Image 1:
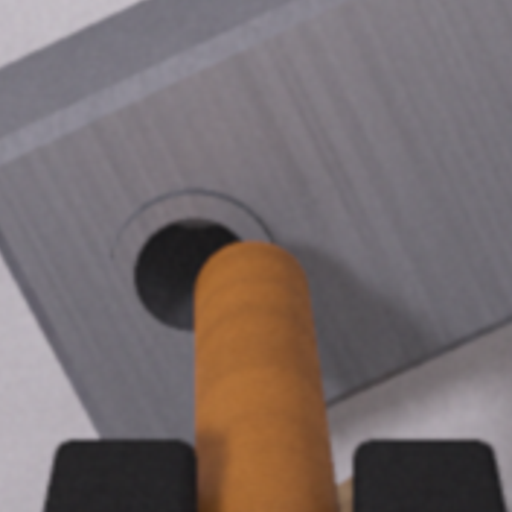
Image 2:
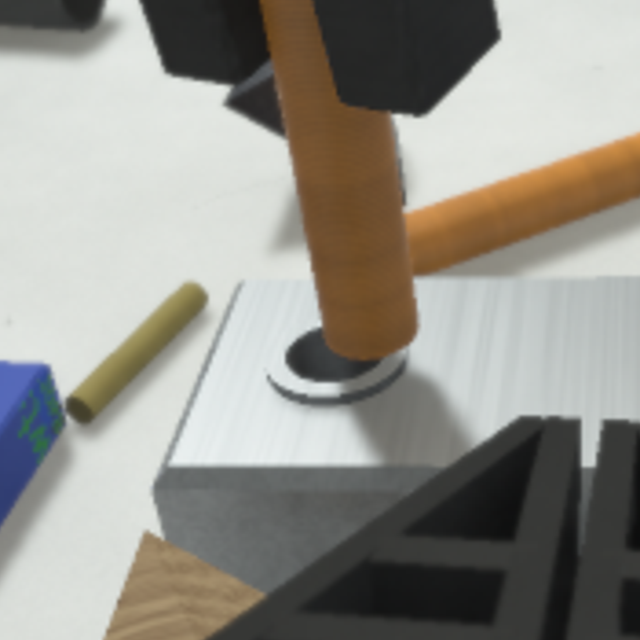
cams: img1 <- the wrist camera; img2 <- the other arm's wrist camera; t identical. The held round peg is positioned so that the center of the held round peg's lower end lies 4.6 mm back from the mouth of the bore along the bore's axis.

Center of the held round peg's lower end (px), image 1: (252, 293)
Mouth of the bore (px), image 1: (193, 275)
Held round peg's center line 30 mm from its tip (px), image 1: (266, 495)
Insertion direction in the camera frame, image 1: [-0.04, -0.17, 0.98]
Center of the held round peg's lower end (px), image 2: (371, 329)
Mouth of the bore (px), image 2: (335, 352)
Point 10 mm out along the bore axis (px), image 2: (323, 277)
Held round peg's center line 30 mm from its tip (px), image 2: (331, 81)
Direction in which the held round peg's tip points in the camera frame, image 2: [0.08, 0.78, 0.62]
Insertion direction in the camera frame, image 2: [0.06, 0.80, 0.59]
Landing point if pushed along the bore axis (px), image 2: (376, 363)
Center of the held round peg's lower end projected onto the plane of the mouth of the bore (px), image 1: (251, 272)
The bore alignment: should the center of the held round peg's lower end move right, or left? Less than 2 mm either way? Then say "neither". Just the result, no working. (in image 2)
Left
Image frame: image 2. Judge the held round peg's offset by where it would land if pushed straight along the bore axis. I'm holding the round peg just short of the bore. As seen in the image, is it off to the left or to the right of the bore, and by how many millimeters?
To the right, 4.4 mm
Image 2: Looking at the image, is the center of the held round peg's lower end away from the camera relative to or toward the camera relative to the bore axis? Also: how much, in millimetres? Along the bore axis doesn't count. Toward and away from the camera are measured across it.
Toward, 3.3 mm
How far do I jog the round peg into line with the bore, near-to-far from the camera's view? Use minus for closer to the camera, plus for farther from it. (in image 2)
+3.3 mm
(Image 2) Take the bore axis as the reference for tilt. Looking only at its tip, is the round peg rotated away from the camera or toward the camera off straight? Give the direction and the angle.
Away from the camera, 2°
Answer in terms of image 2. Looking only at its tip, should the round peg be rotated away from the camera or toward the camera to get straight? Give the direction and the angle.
Toward the camera, 2°
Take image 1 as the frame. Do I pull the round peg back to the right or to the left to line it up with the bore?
left
